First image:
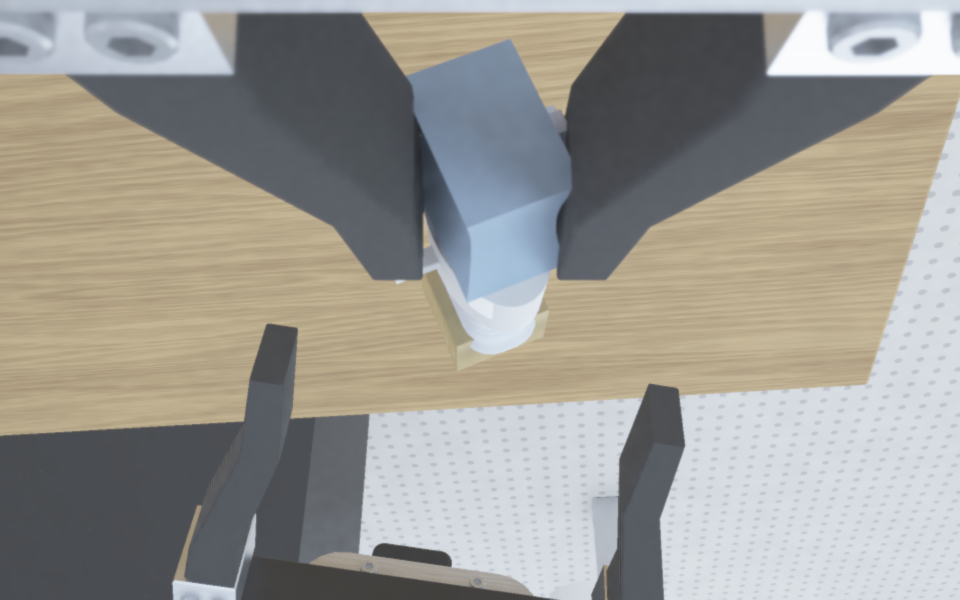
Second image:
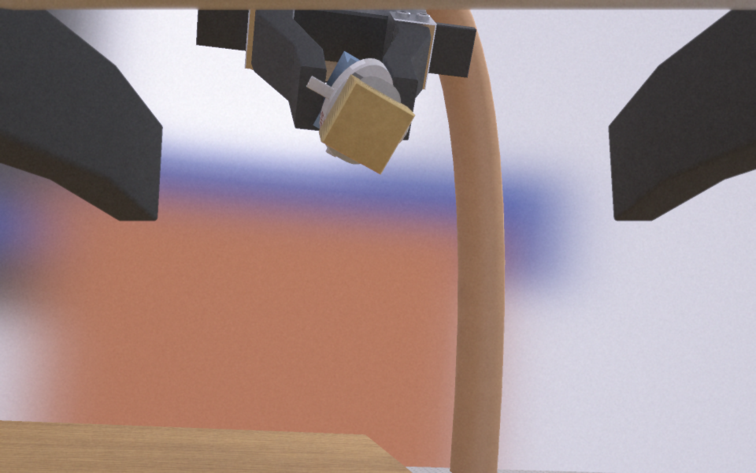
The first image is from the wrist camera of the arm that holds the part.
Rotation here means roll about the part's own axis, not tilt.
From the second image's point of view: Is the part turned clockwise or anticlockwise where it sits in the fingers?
Clockwise
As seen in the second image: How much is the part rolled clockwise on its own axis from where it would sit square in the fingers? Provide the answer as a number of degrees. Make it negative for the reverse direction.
22.9
